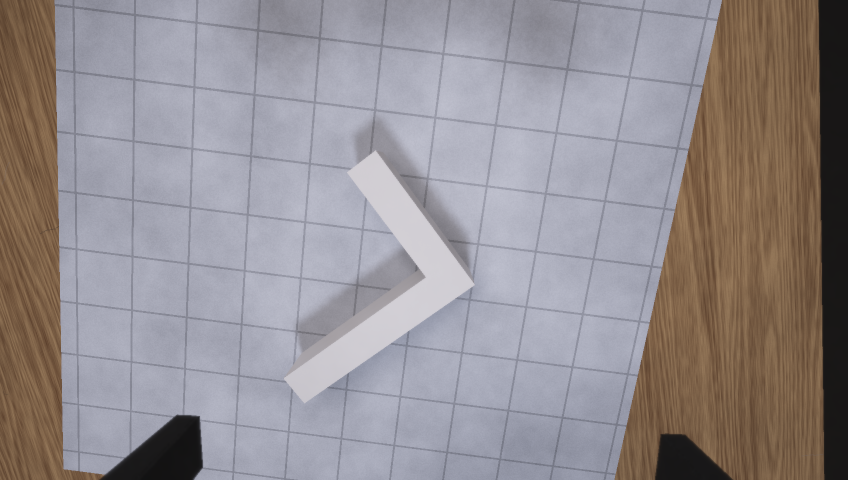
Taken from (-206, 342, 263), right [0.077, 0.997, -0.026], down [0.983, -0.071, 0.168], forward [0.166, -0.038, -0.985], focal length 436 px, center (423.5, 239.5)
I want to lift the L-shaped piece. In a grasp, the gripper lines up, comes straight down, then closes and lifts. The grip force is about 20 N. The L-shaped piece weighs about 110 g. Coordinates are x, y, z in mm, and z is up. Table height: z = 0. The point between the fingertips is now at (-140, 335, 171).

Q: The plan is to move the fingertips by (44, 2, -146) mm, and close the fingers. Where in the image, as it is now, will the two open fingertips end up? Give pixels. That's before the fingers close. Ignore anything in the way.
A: (350, 353) and (533, 359)

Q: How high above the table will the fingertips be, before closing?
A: 24 mm

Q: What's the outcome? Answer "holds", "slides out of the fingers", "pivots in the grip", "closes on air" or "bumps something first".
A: bumps something first
